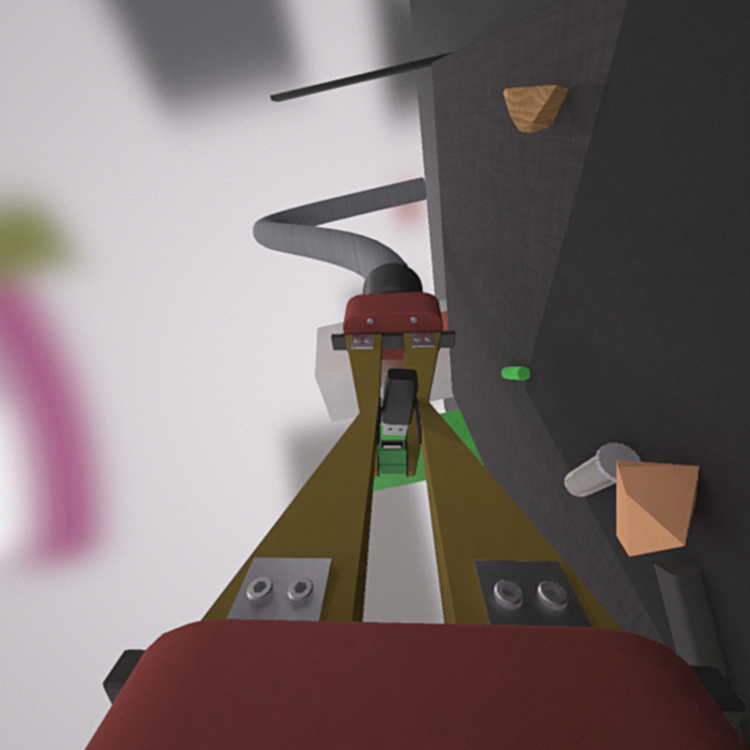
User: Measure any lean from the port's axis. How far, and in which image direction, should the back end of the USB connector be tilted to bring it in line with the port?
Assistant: 5° to the left
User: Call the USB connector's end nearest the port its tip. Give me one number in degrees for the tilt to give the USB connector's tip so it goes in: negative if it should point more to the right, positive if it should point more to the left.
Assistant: -5°
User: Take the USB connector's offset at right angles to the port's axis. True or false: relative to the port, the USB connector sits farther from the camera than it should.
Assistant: False
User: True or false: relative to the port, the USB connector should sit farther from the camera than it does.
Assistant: True
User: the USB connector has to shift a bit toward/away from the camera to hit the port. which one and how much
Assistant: away, 2 mm
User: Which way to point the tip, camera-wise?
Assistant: Toward the camera.
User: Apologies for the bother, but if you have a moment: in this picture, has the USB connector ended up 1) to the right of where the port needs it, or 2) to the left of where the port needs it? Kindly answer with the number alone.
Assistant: 1
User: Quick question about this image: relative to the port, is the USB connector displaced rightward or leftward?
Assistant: It's displaced rightward.
